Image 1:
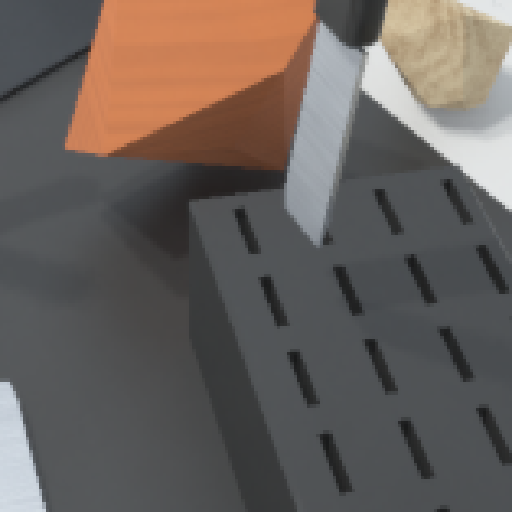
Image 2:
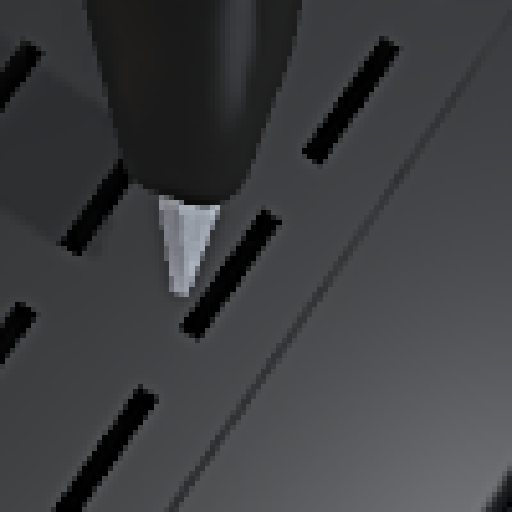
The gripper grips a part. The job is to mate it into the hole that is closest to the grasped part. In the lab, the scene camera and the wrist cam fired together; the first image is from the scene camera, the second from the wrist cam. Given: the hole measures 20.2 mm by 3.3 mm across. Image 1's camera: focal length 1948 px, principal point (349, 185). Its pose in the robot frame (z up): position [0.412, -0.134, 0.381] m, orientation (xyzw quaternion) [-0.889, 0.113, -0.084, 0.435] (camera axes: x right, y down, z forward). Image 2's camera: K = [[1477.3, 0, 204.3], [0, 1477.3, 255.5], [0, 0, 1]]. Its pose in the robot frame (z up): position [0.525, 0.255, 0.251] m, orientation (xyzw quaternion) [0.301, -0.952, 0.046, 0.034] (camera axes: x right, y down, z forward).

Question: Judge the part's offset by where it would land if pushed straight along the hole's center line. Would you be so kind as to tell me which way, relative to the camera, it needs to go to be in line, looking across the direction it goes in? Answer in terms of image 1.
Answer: Toward the camera

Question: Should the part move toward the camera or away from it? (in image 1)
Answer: toward

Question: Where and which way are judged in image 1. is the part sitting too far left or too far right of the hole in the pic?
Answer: too far right

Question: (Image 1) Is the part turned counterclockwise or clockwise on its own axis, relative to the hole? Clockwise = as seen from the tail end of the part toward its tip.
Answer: counterclockwise

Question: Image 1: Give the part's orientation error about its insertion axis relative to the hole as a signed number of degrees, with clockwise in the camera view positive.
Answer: -15°

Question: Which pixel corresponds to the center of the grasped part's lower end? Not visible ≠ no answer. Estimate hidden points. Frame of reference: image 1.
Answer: (302, 226)

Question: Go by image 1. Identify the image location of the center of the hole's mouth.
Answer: (273, 301)

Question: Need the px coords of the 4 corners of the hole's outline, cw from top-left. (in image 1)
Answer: (258, 277), (270, 275), (289, 325), (277, 327)

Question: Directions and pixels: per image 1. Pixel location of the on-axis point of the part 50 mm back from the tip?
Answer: (337, 63)

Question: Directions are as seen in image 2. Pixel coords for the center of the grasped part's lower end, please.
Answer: (207, 231)

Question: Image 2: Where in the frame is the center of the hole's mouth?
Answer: (231, 274)

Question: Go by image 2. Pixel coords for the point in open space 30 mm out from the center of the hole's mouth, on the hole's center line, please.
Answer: (259, 260)

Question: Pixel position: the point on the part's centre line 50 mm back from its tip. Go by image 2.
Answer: (207, 127)

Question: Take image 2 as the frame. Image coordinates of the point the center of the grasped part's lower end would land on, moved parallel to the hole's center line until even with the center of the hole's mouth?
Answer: (190, 245)

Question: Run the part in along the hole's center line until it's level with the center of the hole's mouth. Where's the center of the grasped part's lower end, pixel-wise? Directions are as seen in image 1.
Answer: (299, 297)
